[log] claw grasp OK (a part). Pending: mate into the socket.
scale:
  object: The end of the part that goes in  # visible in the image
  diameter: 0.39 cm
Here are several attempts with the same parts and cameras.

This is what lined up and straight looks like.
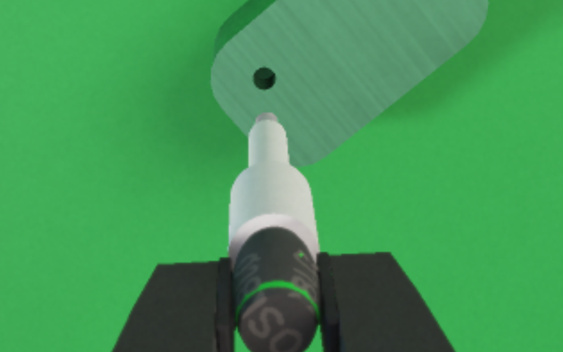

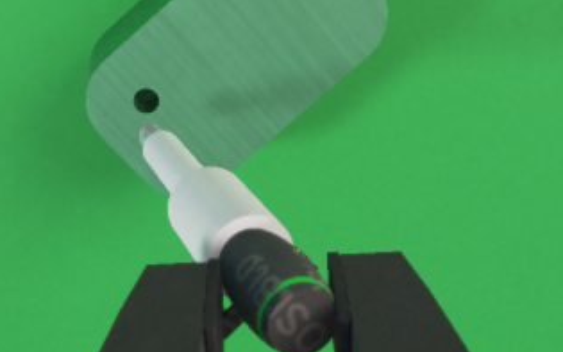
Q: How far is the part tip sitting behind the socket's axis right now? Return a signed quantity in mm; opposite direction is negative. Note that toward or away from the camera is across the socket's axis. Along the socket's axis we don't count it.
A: 2.9

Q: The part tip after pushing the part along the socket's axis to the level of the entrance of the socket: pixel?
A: (148, 117)

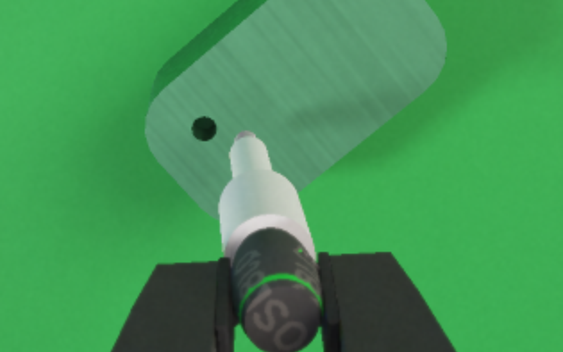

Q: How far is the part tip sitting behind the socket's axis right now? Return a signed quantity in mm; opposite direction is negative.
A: 0.3

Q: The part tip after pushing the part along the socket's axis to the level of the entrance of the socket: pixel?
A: (244, 128)

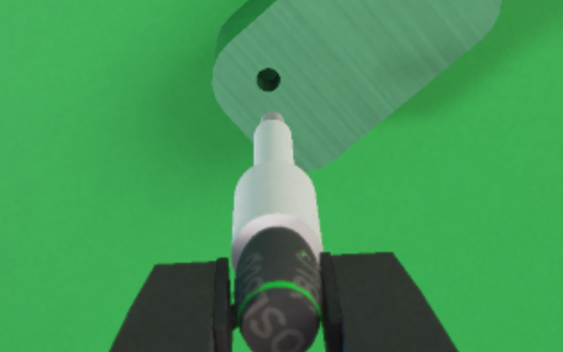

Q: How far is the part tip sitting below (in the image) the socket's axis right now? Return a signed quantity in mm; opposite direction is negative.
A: 2.0

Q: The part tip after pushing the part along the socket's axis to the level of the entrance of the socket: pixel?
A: (269, 90)

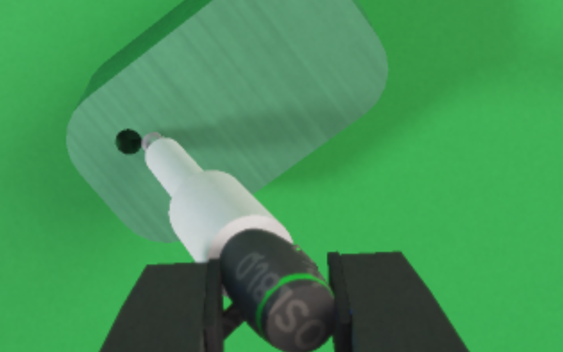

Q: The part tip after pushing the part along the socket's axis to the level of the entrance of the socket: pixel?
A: (153, 142)

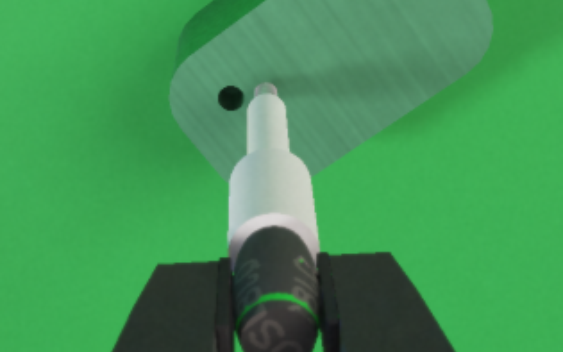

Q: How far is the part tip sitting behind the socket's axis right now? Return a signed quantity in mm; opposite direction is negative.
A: -1.7

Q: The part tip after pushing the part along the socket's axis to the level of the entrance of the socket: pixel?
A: (265, 89)
